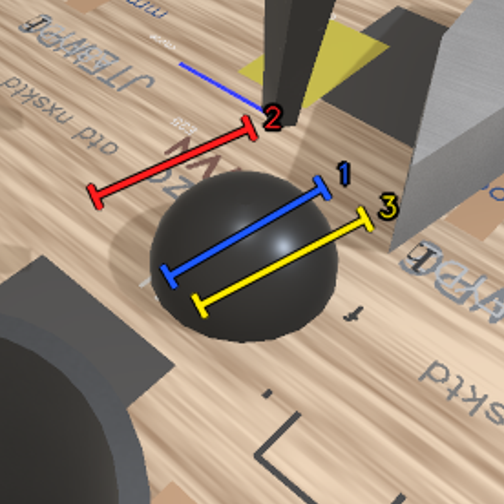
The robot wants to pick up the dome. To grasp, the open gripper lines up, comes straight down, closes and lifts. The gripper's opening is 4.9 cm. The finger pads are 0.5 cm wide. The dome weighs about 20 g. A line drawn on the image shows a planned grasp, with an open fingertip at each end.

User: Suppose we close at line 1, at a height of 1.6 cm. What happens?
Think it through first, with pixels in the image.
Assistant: Open fingertips: [168, 276] and [322, 187]
Way in: clear.
The fingers overlap it by 0.9 cm from their tips.
They meet a corner or a slope.
That's too steep for friction to hold.
Answer: It slips out of the fingers as they lift.
